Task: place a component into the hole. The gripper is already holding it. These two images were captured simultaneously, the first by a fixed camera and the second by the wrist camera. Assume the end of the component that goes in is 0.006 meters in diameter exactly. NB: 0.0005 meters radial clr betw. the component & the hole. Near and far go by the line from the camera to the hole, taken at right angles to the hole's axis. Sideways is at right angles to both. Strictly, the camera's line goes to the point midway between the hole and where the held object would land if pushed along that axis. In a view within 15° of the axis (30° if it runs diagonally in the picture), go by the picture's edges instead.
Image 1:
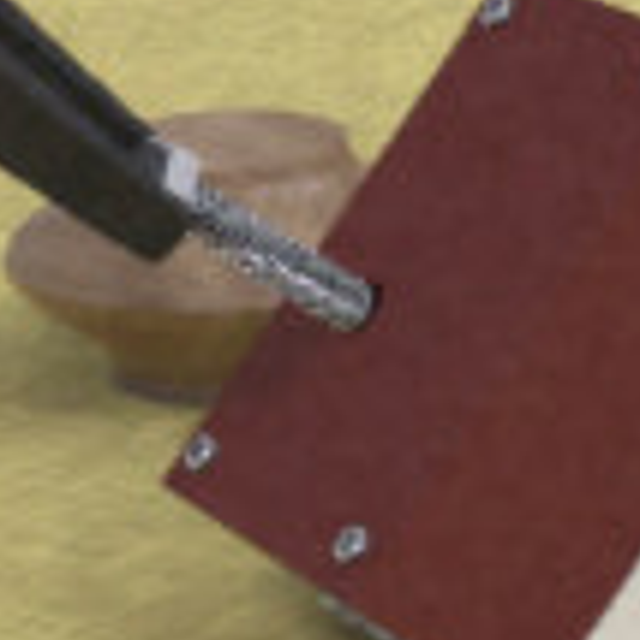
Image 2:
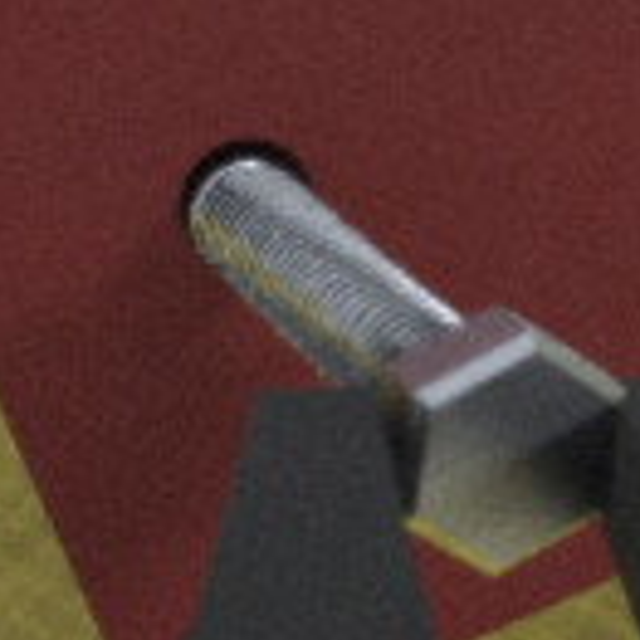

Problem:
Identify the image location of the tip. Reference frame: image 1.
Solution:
[353, 306]
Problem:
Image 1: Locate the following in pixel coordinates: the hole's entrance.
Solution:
[359, 308]
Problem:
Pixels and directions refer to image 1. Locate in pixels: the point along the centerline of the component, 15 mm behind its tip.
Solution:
[262, 251]
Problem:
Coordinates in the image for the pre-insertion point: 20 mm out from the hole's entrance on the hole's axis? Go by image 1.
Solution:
[232, 217]
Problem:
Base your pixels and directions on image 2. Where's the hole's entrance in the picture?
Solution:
[247, 203]
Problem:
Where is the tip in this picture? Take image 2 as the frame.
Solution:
[244, 214]
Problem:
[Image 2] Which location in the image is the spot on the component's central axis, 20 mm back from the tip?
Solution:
[387, 343]
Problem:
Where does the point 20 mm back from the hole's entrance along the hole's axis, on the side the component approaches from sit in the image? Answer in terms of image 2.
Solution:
[325, 333]
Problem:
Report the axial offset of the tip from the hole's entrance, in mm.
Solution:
0.6
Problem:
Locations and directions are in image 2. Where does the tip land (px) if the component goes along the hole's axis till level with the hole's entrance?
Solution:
[242, 211]
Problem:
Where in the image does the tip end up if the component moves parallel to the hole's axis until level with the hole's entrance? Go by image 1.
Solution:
[356, 309]
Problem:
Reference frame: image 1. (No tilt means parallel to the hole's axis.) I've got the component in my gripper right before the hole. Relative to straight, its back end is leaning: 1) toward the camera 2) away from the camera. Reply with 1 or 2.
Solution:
1
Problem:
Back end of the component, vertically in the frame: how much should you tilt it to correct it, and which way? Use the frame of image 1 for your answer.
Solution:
2.9°, up
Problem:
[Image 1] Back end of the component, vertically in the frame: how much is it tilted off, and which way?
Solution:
2.9°, down
